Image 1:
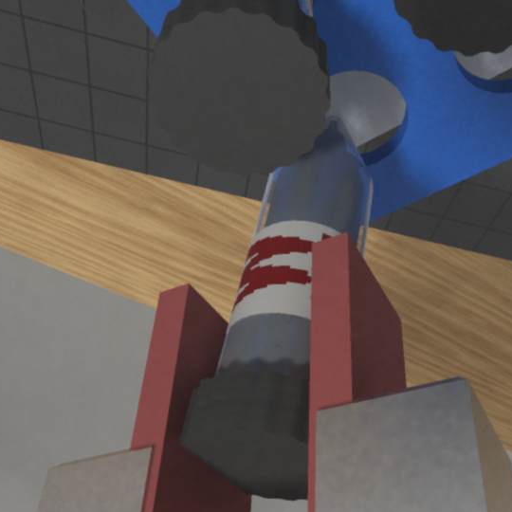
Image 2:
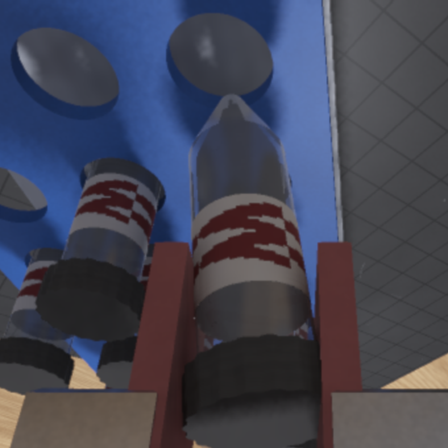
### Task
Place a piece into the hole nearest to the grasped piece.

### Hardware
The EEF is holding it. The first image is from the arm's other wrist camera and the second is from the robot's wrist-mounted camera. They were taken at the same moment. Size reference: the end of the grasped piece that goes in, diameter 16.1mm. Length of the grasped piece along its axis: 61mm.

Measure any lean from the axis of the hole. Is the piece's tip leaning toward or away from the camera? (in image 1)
It's leaning toward the camera.
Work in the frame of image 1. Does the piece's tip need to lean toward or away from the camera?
It needs to lean away from the camera.
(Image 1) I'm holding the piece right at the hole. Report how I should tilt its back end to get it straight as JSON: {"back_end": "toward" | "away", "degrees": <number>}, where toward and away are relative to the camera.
{"back_end": "toward", "degrees": 3.5}
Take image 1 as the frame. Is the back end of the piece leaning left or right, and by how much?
Left, 9.0°
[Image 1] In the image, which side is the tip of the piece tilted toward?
Right
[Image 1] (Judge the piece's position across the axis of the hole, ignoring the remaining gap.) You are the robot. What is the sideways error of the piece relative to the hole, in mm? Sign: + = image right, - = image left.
-3 mm
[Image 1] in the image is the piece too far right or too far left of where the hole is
too far left
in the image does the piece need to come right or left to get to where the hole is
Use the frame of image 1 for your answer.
right
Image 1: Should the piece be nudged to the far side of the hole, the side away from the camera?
Yes
